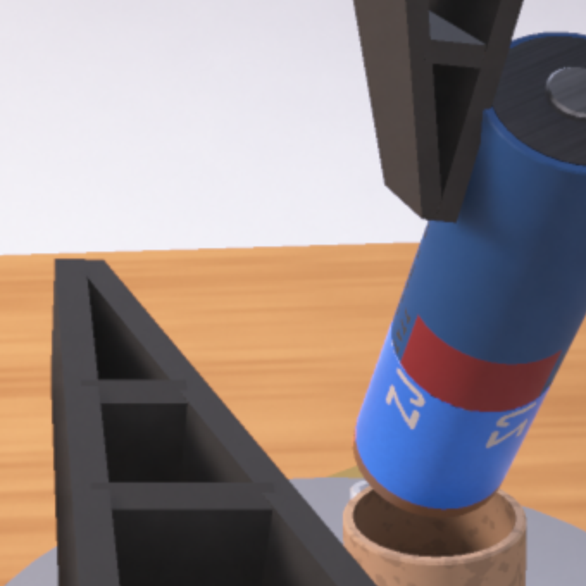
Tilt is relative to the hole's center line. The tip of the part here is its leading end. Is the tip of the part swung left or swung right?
It's swung left.

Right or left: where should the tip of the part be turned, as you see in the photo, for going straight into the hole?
right

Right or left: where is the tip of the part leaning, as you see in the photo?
left

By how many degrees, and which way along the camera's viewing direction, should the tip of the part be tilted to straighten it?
28° toward the camera

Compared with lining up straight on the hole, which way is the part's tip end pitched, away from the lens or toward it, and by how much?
Away from the lens, 28°

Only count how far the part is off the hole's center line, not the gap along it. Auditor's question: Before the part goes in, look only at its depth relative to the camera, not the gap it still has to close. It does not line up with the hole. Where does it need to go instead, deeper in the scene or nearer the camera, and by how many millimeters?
Nearer the camera, 2.1 mm

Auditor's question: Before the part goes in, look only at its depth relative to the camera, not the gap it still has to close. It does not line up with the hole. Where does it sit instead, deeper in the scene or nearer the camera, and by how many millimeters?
Deeper in the scene, 2.1 mm

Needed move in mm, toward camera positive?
2.1 mm

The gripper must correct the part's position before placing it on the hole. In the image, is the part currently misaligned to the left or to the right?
To the left

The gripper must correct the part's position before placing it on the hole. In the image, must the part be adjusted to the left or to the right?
To the right

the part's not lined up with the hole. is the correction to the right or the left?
to the right
